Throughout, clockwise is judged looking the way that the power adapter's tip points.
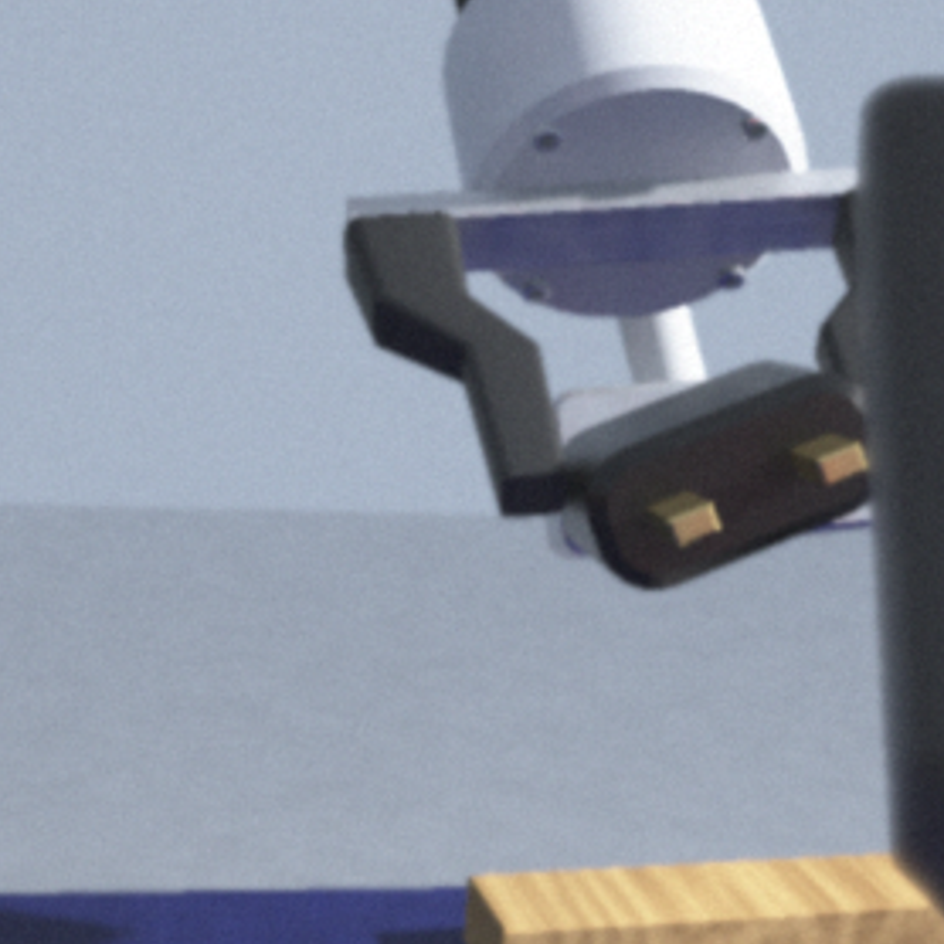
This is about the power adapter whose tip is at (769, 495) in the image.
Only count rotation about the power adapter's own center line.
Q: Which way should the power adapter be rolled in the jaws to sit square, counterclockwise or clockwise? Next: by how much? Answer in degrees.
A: Counterclockwise, 17°
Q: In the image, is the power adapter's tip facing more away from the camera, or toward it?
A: Toward
